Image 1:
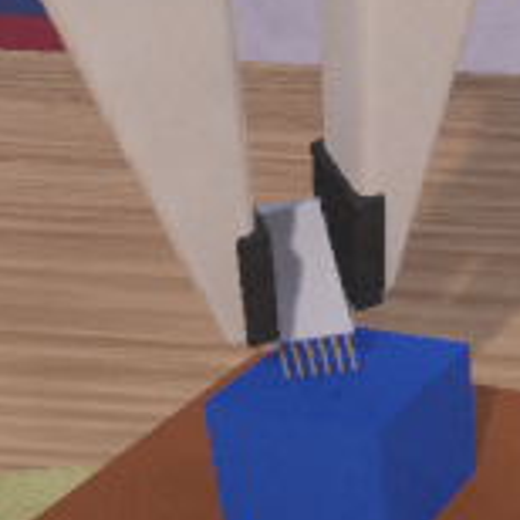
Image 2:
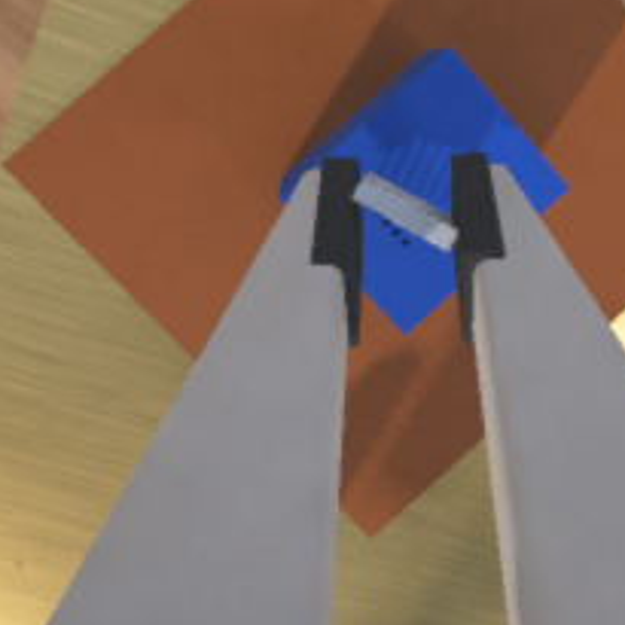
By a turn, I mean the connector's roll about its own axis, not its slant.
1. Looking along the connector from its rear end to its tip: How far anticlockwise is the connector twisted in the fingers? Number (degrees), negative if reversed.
-30.5
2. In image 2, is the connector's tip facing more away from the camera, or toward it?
away
